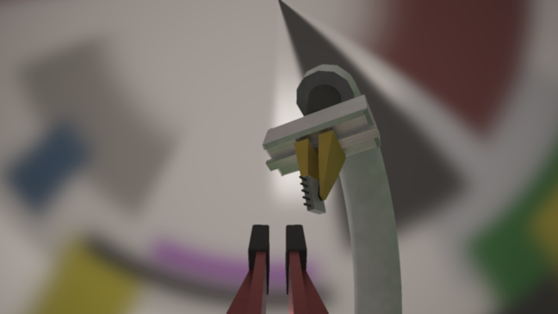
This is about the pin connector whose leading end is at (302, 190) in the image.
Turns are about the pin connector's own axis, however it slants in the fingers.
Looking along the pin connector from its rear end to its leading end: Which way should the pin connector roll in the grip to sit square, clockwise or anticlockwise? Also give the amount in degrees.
0 degrees
